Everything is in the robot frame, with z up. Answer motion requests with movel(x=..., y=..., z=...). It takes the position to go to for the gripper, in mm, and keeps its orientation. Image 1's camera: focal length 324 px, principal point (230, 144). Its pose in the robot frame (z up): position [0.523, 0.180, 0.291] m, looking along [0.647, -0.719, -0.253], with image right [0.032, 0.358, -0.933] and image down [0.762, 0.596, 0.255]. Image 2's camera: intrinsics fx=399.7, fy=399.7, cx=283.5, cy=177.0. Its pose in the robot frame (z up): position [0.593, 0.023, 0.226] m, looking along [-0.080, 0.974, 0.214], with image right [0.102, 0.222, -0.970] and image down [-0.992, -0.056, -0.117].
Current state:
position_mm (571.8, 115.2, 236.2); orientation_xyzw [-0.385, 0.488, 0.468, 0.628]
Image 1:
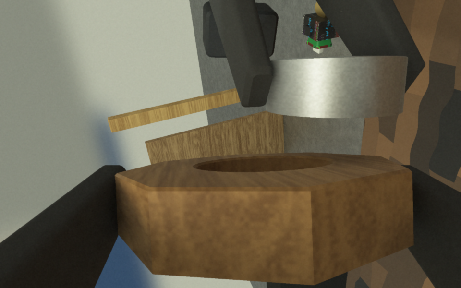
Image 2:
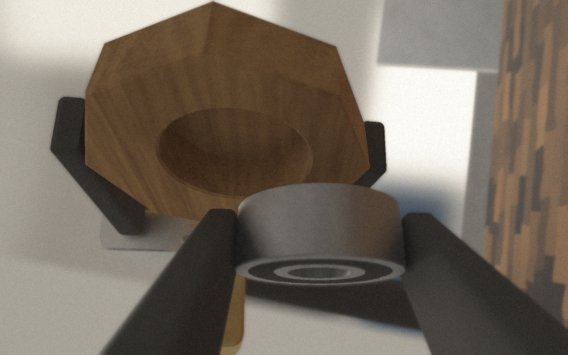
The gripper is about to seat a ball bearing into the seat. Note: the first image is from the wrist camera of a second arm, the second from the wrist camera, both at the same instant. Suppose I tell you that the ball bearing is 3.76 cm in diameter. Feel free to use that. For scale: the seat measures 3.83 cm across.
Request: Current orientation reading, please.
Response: [-0.385, 0.488, 0.468, 0.628]
